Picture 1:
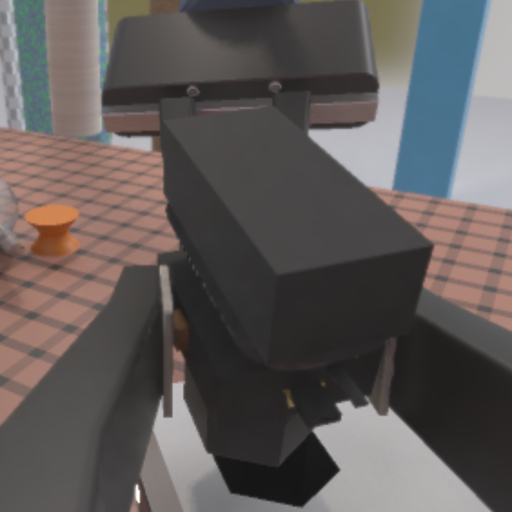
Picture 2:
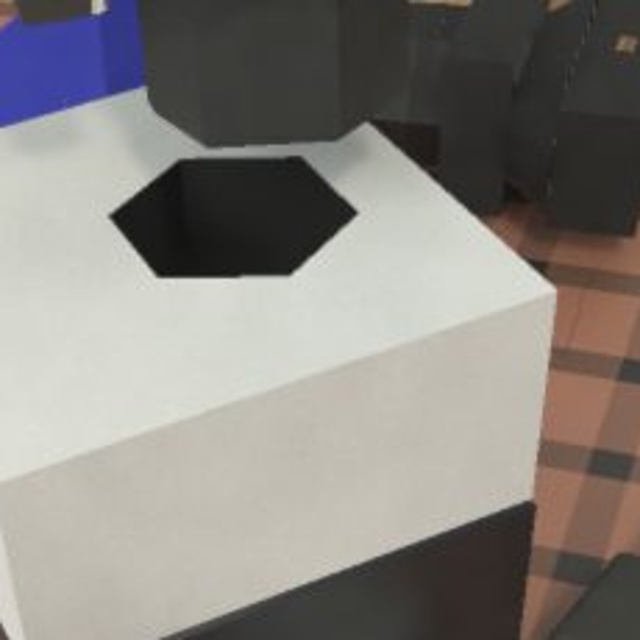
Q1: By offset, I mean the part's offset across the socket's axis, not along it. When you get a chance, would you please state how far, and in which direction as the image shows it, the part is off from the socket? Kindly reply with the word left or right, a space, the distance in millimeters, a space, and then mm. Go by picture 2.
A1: right 5.7 mm
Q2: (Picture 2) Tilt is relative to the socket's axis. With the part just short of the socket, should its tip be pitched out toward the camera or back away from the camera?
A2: Back away from the camera
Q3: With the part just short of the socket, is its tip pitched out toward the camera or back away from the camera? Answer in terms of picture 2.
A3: Out toward the camera
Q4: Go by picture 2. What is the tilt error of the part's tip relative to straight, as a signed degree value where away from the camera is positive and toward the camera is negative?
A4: -9°
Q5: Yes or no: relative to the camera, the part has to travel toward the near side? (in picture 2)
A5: Yes
